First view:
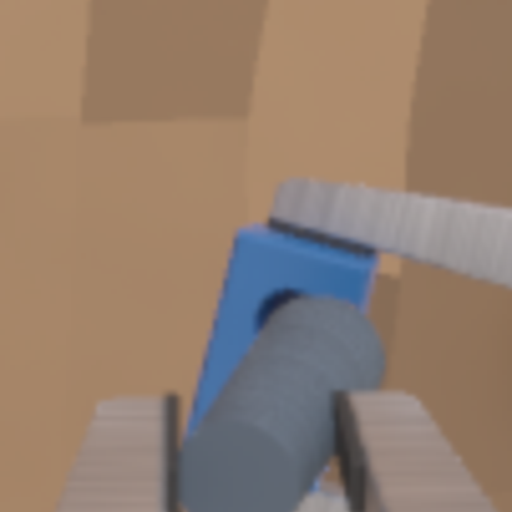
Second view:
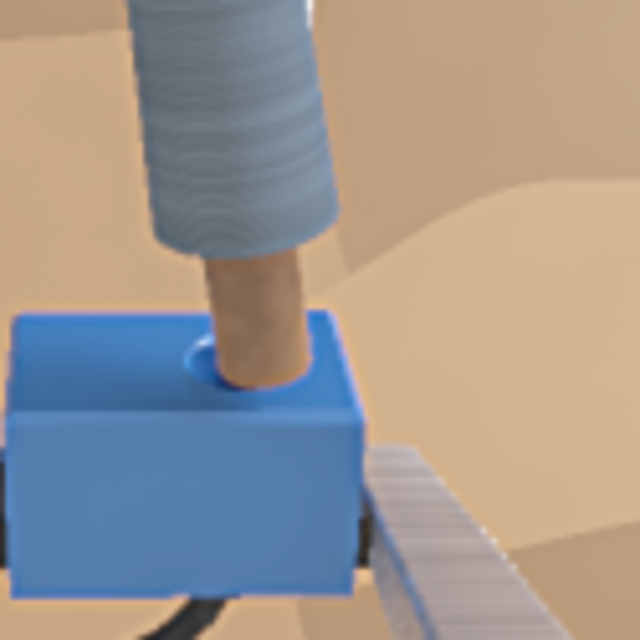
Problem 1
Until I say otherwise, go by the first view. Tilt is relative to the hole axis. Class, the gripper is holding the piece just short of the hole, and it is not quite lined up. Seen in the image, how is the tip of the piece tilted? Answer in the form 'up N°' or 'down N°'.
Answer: up 8°

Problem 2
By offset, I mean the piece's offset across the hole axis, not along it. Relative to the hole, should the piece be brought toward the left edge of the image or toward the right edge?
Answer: It should be brought toward the left edge.

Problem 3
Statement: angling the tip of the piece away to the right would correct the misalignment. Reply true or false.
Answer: false

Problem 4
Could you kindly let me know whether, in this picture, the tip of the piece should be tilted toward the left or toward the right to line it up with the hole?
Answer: The tip should be tilted toward the left.
